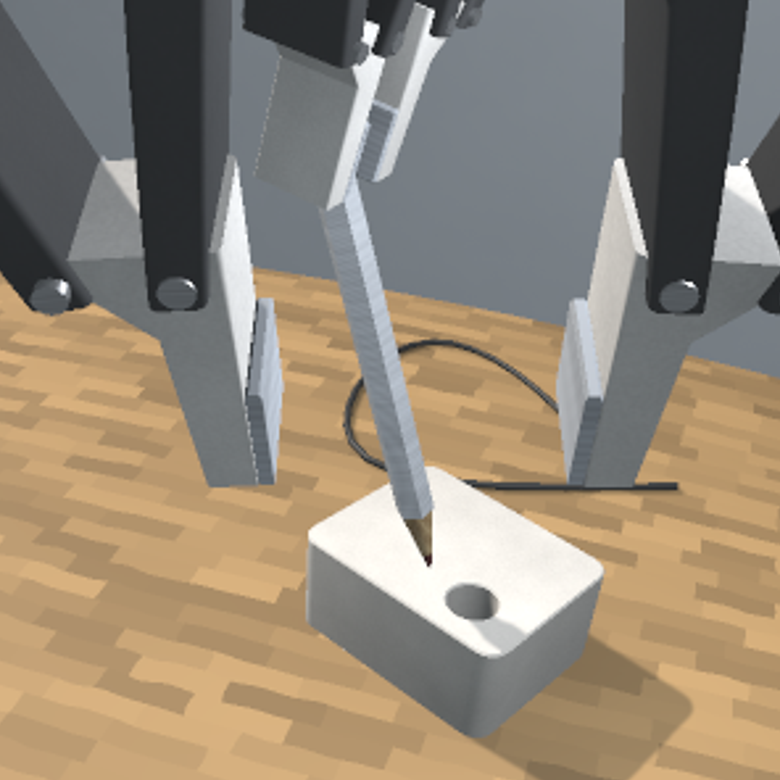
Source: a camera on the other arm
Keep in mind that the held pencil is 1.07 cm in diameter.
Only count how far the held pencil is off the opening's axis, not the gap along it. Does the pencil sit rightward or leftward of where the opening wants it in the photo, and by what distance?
Leftward, 13.9 mm
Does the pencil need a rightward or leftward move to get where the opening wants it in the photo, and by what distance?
Rightward, 13.9 mm
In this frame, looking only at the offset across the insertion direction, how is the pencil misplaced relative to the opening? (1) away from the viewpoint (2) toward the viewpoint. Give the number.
1
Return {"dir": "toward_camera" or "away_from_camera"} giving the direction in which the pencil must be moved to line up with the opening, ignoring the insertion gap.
{"dir": "toward_camera"}
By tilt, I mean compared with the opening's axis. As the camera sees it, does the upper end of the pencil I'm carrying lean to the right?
No
